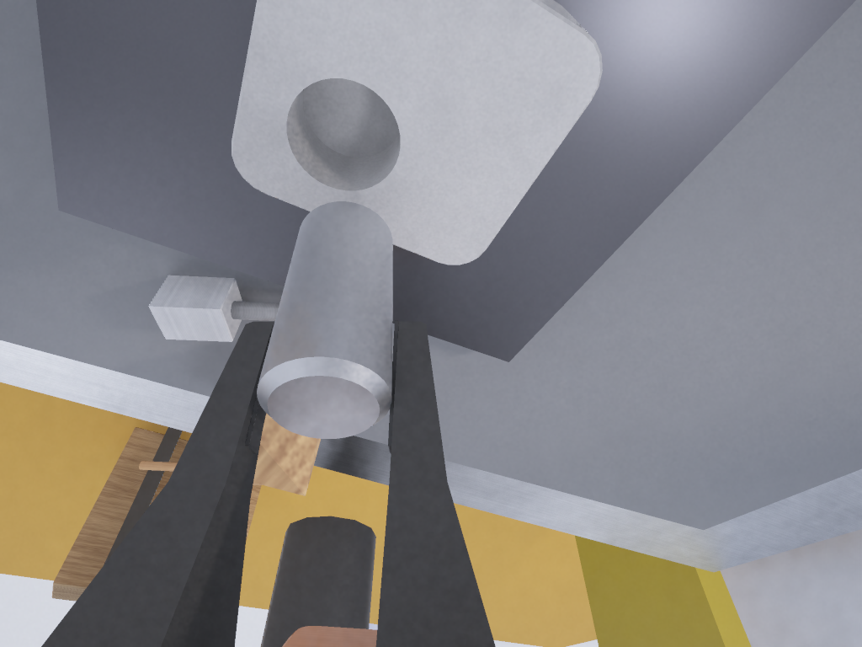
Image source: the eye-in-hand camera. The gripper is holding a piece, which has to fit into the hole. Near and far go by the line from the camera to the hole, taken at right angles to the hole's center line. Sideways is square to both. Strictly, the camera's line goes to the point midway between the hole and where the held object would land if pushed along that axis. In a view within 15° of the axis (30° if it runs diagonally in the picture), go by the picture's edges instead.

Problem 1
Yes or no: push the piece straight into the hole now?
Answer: No. Swing the piece's rear end 2.9° left, pivoting on its leading end. Shift the piece 6 mm left and 16 mm to the near side. Then guide it straight in.

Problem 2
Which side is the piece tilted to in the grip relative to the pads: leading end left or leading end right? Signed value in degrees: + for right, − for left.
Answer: -3.2

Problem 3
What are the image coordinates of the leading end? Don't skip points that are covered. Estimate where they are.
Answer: [347, 238]

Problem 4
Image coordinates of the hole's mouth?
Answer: [344, 139]

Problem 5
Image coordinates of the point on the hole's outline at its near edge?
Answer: [357, 82]

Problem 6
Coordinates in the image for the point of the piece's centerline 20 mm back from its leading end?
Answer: [339, 296]

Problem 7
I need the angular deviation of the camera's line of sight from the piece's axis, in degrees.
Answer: 34.8°

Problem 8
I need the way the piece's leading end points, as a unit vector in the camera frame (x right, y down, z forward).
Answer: [-0.06, -0.71, 0.71]

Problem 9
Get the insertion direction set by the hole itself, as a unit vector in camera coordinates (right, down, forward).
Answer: [0.00, -0.71, 0.70]

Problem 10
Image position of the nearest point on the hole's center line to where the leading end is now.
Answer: [334, 168]

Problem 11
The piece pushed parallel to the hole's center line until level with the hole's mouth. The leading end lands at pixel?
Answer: [354, 206]
